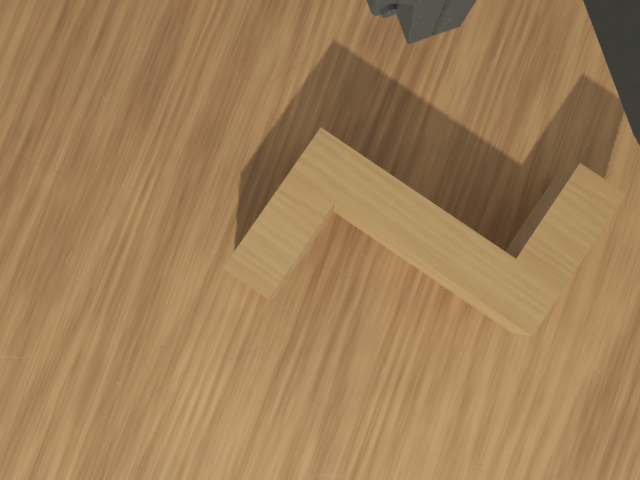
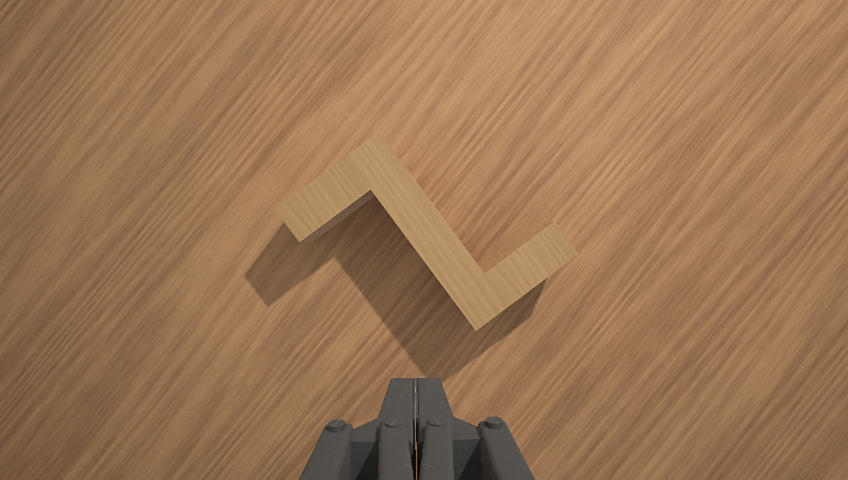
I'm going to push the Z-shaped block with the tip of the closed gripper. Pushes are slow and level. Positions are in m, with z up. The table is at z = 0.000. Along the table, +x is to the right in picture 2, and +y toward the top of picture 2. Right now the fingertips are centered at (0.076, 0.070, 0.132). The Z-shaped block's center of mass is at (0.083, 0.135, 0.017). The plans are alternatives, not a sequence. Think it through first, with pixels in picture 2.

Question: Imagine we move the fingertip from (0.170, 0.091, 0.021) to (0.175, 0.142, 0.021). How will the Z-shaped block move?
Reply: Center of mass: (426, 231)
Path: (563, 301) to (570, 220)
Looking along the push, its line passes 0.090 m right of the center of mass.
Pushing on the right turns it counterclockwise.
Answer: It slides, and turns counterclockwise by about 20° (seen from above).

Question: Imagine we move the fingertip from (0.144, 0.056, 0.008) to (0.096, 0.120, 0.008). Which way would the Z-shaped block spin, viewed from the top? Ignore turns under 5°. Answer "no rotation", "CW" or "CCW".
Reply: Center of mass: (426, 231)
Path: (516, 350) to (445, 255)
Looking along the push, its line passes 0.001 m right of the center of mass.
That leaves almost no lever to turn it.
Answer: no rotation

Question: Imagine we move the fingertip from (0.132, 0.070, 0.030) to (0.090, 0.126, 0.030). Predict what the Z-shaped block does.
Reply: Center of mass: (426, 231)
Path: (507, 338) to (438, 246)
The line of the push goes through the center of mass.
That leaves almost no lever to turn it.
Answer: It slides along with almost no turn.

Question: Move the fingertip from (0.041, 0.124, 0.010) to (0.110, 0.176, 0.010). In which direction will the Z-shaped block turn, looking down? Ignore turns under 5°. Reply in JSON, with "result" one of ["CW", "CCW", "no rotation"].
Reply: Center of mass: (426, 231)
Path: (361, 249) to (466, 170)
Looking along the push, its line passes 0.016 m left of the center of mass.
Pushing on the left turns it clockwise.
Answer: {"result": "CW"}

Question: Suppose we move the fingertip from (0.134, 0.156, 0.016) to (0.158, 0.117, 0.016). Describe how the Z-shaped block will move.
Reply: Center of mass: (426, 231)
Path: (505, 199) to (541, 259)
Looking along the push, its line passes 0.054 m left of the center of mass.
Pushing on the left turns it clockwise.
Answer: It slides, and turns clockwise by about 15° (seen from above).
